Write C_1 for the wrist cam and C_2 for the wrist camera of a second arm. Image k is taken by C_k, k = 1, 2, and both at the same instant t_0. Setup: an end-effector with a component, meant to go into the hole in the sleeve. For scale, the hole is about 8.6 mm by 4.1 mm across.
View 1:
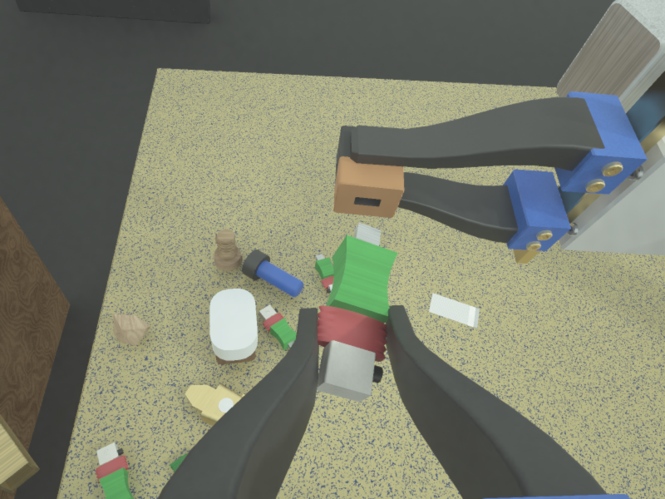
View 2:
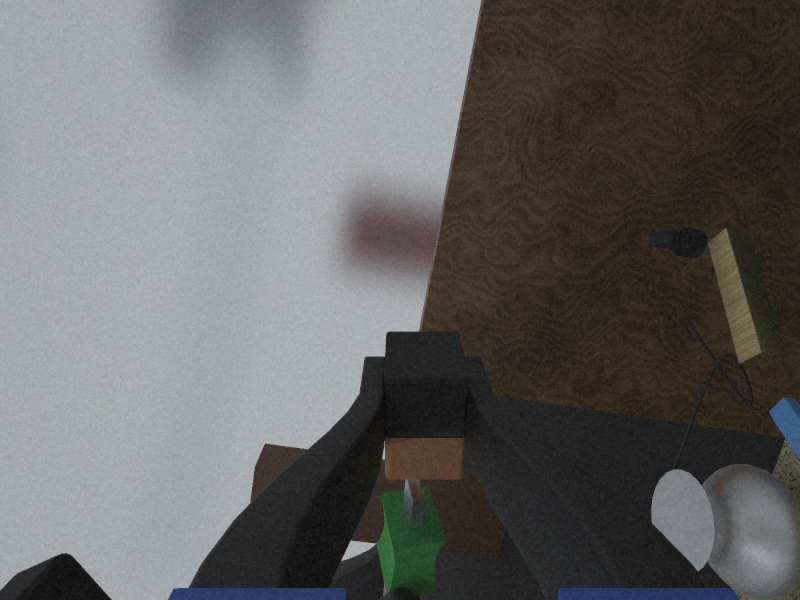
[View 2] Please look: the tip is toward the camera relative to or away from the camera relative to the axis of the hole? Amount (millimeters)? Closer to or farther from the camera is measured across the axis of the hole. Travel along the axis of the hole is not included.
Toward, 0.1 mm

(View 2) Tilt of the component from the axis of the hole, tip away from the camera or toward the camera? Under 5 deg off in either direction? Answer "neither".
Toward

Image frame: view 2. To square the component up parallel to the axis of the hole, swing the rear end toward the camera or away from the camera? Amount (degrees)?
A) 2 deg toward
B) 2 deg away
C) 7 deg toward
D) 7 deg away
C

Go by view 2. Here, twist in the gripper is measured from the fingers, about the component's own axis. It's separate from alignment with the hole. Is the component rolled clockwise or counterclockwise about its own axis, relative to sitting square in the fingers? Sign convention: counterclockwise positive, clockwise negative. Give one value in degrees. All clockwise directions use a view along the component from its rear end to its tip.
-20

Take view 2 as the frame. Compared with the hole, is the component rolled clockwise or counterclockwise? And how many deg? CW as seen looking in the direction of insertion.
Clockwise, 13 deg

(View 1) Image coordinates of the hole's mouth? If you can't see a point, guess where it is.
(367, 201)

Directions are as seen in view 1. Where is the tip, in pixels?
(368, 228)

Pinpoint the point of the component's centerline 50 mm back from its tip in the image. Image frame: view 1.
(343, 386)

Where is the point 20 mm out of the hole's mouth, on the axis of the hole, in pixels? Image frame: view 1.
(366, 254)

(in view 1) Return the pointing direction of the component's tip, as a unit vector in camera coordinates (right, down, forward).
[0.17, -0.81, 0.56]

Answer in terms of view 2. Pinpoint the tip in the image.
(415, 488)

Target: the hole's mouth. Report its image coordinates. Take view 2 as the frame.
(422, 448)

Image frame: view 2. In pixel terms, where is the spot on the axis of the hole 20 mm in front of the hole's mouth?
(421, 515)

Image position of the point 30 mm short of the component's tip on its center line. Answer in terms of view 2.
(405, 564)

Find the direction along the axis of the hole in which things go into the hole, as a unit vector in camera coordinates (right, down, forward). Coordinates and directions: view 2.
[0.00, -0.93, -0.37]

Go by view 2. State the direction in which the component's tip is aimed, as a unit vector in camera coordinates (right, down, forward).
[0.07, -0.87, -0.49]

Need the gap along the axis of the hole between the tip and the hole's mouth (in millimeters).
11.5 mm

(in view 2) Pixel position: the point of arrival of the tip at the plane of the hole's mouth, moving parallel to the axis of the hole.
(416, 448)

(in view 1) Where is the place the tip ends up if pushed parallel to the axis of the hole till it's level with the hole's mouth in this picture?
(368, 199)
